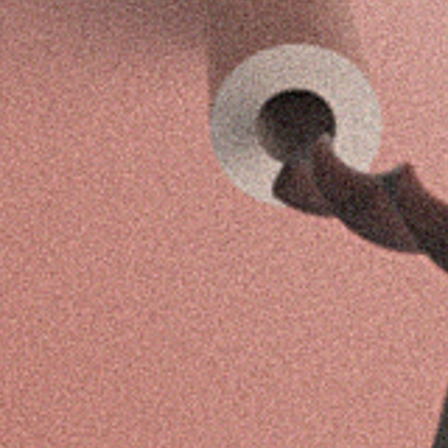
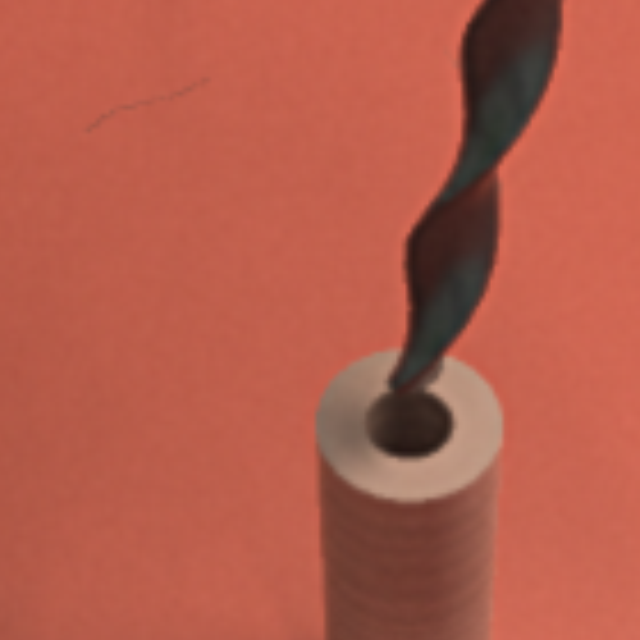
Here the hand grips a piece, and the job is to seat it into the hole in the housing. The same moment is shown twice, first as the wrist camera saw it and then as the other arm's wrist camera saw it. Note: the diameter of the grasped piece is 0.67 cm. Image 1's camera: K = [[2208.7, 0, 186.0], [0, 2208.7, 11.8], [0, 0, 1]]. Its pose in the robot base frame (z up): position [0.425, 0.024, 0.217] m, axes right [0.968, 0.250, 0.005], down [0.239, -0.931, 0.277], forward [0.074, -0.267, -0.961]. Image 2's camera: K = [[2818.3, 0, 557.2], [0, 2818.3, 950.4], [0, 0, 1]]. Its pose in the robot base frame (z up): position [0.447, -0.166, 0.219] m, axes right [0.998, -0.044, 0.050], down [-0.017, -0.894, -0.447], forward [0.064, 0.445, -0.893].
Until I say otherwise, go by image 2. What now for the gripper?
Swing the piece's rear end 13.1 degrees left and 16.3 degrees towards the camera, pivoting on its leading end. Shift the piece 1.0 mm away from the camera. Then guide it straight in.
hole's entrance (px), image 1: (295, 127)
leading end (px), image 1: (302, 169)
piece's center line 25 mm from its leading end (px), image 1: (426, 216)
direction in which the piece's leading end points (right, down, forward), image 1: [-0.30, -0.07, 0.95]
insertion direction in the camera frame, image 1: [-0.01, -0.28, 0.96]
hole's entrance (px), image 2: (409, 423)
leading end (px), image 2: (415, 374)
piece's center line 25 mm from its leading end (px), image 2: (500, 80)
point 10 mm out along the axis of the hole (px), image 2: (409, 340)
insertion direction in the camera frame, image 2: [-0.05, 0.45, 0.89]
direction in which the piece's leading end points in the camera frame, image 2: [-0.27, 0.66, 0.70]
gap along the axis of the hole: 7.3 mm
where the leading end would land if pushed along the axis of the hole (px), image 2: (414, 433)
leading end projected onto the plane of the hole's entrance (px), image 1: (297, 139)

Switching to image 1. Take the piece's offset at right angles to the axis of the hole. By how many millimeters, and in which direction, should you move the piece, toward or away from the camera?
1.1 mm toward the camera

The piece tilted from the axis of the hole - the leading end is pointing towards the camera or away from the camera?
away
